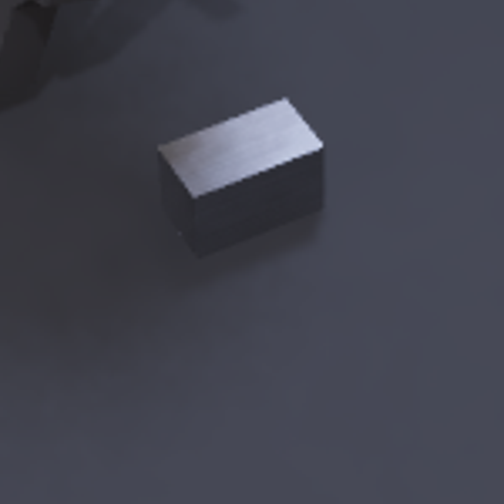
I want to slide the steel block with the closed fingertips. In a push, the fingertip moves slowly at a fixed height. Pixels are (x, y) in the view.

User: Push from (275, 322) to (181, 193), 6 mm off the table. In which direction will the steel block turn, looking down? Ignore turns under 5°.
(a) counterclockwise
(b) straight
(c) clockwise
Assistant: c
